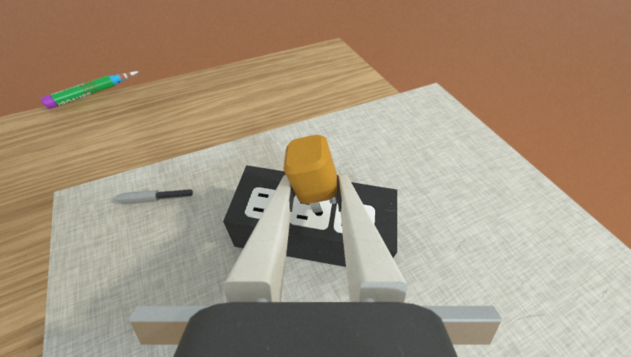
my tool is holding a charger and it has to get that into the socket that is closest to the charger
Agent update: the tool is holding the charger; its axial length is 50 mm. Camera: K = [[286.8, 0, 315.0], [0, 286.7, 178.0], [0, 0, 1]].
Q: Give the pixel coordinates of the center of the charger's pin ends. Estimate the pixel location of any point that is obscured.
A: (324, 203)
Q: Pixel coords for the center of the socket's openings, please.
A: (310, 210)
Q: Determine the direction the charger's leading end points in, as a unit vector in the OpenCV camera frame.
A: [0.26, 0.68, 0.69]
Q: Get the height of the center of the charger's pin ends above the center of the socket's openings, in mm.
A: 11 mm
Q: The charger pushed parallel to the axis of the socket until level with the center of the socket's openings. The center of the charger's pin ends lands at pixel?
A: (323, 211)
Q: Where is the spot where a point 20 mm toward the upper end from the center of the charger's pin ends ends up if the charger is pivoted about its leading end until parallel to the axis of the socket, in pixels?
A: (327, 186)
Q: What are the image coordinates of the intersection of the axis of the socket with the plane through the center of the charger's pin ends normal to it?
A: (311, 202)
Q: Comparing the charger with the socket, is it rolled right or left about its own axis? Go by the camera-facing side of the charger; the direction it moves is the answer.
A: Right
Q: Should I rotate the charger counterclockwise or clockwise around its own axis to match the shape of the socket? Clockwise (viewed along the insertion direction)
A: Clockwise
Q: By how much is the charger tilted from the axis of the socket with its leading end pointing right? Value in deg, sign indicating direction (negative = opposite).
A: 18
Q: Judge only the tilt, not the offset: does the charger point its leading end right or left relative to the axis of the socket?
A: Right
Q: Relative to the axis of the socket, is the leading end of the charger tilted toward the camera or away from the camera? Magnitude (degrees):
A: Toward, 6 degrees
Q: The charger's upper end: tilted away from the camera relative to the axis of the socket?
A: Yes
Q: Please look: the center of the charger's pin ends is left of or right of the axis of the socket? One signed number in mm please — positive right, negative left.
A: 10
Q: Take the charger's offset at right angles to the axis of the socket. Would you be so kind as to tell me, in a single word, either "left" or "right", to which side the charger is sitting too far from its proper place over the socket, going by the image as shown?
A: right
